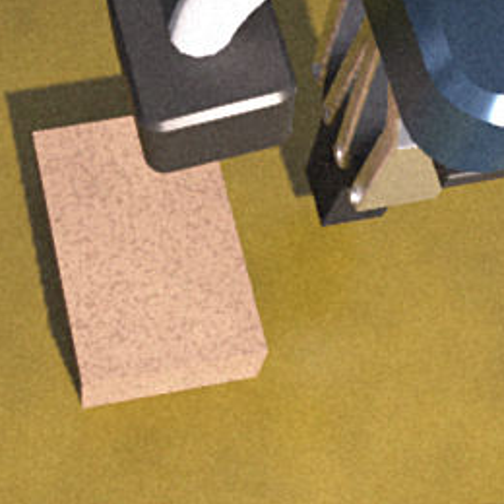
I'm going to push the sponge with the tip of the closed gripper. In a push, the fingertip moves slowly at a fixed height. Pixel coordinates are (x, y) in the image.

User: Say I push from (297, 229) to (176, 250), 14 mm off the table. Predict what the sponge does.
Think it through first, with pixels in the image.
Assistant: In the image, it goes mostly left.
The center of mass is at (144, 253).
The push's line passes through the center of mass.
Pushing left, through the center of mass, slides it with almost no turn.
Answer: It slides along with almost no turn.
